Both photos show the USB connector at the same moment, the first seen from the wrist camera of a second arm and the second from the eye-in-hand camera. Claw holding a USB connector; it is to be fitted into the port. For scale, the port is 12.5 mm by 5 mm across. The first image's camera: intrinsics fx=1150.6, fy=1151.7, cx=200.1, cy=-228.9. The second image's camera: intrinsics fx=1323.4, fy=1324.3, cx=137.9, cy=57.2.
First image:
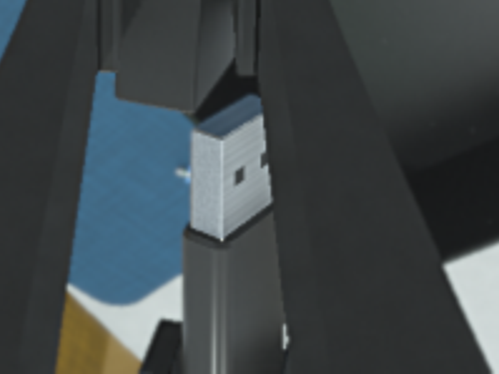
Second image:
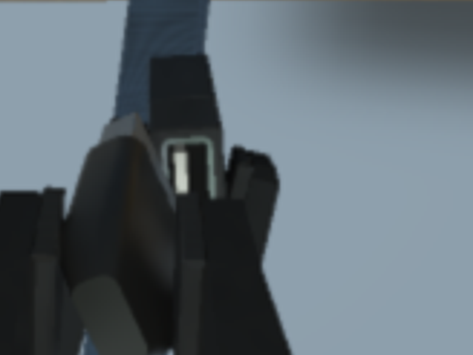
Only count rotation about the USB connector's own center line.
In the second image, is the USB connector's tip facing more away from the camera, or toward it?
away
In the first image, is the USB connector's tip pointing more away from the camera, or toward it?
toward
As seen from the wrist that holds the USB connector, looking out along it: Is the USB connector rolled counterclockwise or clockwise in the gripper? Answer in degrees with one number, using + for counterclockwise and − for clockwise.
25.8
